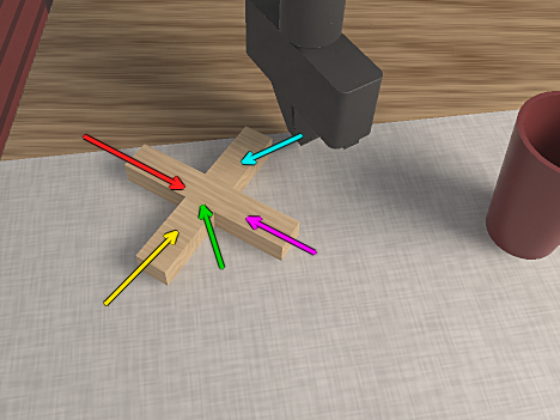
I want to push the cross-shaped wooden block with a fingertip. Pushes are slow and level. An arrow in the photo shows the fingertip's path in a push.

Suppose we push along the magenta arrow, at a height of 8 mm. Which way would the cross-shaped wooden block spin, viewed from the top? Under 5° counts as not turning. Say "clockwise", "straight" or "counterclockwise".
straight

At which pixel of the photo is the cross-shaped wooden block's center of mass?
(210, 199)

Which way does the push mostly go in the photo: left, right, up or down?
left

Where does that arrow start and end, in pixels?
From (314, 252) to (248, 218)
